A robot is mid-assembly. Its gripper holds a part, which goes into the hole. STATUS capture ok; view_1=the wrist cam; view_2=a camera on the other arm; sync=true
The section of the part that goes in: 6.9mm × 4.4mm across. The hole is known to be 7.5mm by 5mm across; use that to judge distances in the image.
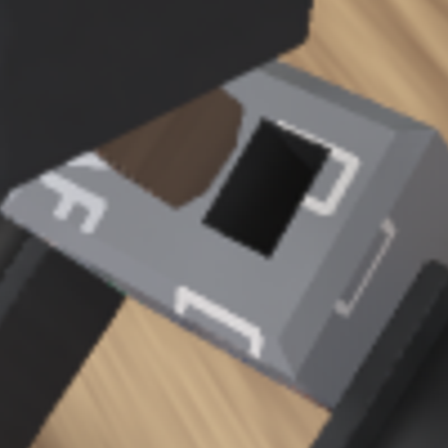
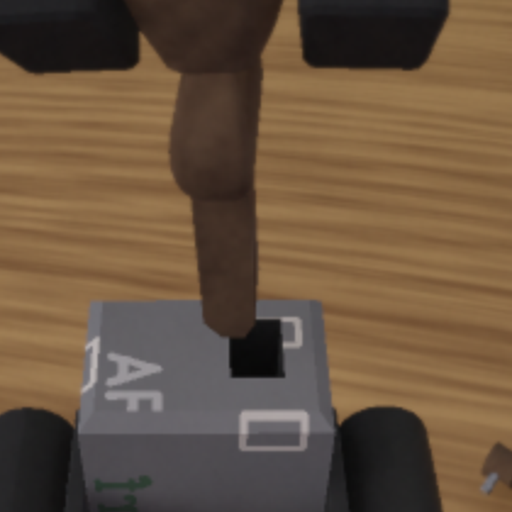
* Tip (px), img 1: [207, 164]
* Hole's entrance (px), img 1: [265, 187]
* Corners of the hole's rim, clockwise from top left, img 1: [262, 116], [333, 149], [269, 259], [200, 223]
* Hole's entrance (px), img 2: [256, 347]
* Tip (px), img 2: [234, 324]
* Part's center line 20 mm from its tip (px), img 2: [220, 145]
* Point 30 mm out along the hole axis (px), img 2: [269, 72]
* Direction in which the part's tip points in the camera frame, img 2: [0.03, 0.60, 0.80]
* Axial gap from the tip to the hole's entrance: 3.9 mm
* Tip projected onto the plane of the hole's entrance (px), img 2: [233, 354]
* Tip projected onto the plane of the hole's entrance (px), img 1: [229, 184]

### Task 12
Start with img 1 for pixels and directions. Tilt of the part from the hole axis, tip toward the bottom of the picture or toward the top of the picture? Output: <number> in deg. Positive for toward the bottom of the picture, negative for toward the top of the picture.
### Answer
2

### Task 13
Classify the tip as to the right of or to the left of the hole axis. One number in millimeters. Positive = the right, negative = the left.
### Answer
-2.2

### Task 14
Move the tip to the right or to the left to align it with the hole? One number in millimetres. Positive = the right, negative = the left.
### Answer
2.2

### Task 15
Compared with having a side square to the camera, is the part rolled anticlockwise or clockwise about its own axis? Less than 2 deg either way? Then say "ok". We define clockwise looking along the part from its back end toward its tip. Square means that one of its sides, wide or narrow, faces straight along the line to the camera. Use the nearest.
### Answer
Anticlockwise

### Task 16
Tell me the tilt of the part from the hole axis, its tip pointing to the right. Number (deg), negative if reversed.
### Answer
3

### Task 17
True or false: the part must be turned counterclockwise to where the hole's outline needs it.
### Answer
True

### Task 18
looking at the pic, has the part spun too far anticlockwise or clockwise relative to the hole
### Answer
clockwise

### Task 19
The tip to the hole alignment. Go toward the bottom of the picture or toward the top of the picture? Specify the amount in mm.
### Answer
0.6 mm down

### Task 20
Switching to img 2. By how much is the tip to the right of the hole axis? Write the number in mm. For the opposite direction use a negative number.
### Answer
-2.1

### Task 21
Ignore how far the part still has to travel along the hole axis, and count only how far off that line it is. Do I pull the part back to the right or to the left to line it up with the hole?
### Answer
right
